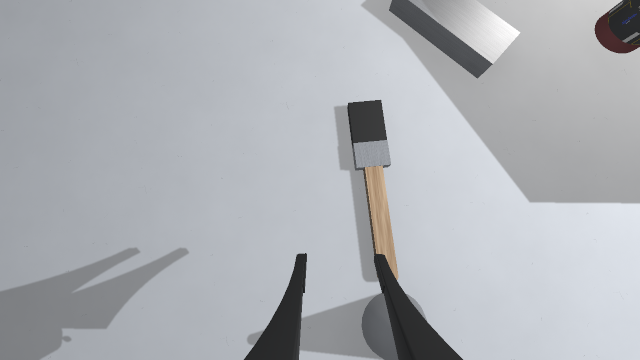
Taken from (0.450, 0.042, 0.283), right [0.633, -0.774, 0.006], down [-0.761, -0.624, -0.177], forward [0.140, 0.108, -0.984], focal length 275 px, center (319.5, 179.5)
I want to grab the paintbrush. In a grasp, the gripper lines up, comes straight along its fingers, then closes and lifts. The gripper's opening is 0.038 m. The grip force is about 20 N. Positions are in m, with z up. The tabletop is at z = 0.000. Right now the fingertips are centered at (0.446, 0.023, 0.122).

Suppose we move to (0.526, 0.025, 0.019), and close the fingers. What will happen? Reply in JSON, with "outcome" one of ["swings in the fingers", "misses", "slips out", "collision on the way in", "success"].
{"outcome": "misses"}

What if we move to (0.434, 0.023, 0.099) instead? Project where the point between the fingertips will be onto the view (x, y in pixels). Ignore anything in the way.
(326, 268)

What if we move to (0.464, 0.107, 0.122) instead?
(250, 141)

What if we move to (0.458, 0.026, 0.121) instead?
(349, 235)

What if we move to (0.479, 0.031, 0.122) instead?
(364, 201)
